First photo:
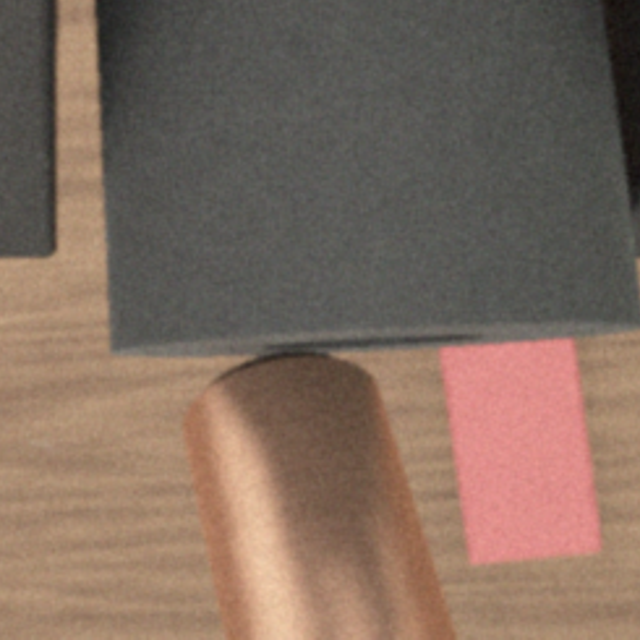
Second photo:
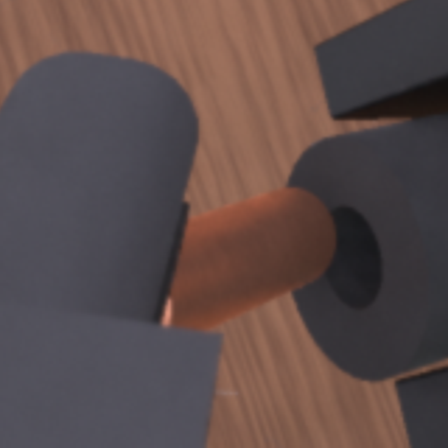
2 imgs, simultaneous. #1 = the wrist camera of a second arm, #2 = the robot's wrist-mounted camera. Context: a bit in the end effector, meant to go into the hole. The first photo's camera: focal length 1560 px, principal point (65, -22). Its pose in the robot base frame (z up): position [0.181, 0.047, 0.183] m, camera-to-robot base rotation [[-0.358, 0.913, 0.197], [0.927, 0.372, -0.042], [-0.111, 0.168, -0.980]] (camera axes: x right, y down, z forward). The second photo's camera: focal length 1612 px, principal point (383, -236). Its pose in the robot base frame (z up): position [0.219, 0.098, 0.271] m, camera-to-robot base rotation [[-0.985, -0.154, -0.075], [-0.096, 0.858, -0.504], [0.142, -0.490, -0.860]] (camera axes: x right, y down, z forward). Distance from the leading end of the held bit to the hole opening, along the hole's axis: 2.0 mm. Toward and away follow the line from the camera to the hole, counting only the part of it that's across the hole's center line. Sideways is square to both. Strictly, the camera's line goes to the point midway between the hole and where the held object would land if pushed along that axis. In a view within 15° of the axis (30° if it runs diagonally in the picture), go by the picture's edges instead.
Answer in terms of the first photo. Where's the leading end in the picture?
(276, 395)
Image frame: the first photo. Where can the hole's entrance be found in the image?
(370, 342)
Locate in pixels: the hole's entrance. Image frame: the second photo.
(350, 257)
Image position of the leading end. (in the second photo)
(295, 234)
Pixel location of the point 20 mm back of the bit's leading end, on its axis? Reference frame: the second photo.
(197, 273)
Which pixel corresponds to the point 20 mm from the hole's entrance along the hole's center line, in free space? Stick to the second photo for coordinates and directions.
(165, 306)
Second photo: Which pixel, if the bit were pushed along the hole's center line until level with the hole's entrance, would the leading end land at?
(312, 230)
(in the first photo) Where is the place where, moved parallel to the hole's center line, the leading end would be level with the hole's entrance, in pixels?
(273, 350)
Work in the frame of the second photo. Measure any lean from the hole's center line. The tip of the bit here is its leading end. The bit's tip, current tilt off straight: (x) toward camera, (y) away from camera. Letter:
y
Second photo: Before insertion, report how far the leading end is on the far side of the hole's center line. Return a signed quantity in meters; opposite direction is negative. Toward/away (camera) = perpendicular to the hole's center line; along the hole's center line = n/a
+0.0051
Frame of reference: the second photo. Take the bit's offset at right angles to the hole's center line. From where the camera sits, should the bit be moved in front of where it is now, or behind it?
in front
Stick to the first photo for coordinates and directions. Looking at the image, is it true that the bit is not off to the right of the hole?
Yes
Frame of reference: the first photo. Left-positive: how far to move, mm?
-4.3 mm
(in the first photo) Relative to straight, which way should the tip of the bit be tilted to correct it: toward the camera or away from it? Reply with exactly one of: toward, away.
toward
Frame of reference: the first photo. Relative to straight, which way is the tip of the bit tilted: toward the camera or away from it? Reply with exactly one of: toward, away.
away
